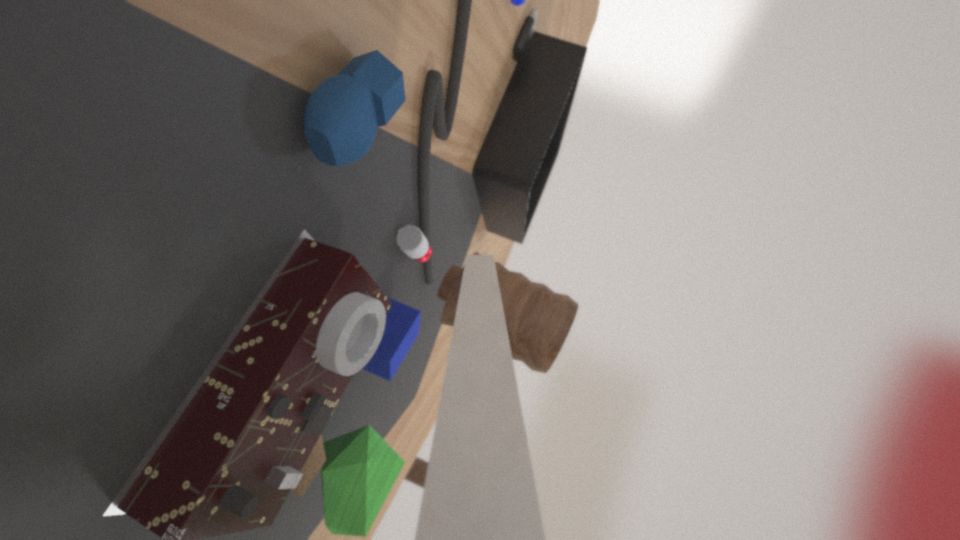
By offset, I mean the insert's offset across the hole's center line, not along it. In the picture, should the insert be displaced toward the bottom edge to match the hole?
Yes

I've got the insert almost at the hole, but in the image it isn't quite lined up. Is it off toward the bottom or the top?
top

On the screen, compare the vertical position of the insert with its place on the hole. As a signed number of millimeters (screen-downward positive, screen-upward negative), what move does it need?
+28.4 mm

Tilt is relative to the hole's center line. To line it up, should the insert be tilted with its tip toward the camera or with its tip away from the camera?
Tilt it 8° with its tip away from the camera.

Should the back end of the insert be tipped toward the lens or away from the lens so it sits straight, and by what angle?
Toward the lens, 8°

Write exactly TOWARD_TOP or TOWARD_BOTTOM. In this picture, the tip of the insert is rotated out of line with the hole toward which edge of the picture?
TOWARD_TOP

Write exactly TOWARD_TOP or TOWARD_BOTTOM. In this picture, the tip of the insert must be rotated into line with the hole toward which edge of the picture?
TOWARD_BOTTOM

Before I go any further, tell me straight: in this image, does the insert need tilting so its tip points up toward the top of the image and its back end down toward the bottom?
No

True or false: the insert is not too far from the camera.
False
